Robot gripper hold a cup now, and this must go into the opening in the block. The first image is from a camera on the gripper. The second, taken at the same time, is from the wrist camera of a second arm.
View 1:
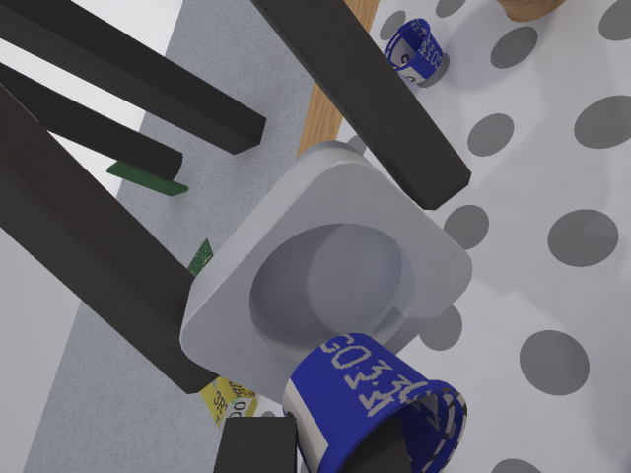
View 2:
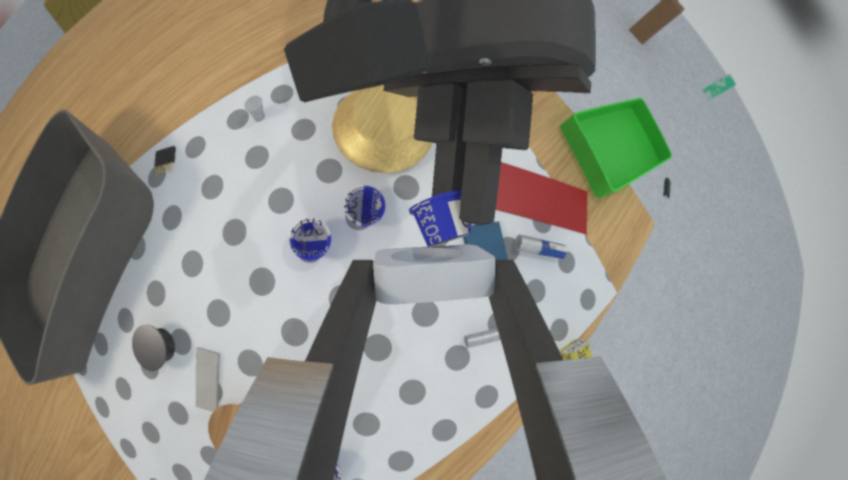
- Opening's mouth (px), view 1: (335, 300)
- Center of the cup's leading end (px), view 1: (334, 382)
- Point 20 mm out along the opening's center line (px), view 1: (361, 376)
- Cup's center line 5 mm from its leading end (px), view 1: (348, 399)
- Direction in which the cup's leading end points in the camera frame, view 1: [-0.49, -0.38, 0.78]
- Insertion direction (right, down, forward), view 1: [-0.16, -0.43, 0.89]
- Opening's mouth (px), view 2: (426, 254)
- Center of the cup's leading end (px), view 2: (450, 239)
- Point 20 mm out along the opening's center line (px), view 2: (425, 211)
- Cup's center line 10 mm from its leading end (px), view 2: (444, 220)
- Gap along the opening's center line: 4.5 mm
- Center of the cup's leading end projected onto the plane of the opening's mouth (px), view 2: (450, 248)
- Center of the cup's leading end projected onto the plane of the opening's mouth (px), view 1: (330, 366)
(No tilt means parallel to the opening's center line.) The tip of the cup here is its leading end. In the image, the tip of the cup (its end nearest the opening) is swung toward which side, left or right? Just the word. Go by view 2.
right
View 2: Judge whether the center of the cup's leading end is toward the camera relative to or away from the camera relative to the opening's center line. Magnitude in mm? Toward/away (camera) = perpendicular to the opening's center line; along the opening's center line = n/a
Away, 13.1 mm
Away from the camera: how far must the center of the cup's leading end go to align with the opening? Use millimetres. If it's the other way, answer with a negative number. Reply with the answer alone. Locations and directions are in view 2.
-13.1
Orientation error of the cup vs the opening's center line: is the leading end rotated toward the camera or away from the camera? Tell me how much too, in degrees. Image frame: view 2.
Toward, 13°
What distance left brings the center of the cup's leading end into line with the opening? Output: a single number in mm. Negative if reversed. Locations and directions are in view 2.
11.4
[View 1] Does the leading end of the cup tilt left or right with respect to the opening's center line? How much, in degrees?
Left, 20°
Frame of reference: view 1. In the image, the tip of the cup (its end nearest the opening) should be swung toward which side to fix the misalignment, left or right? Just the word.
right
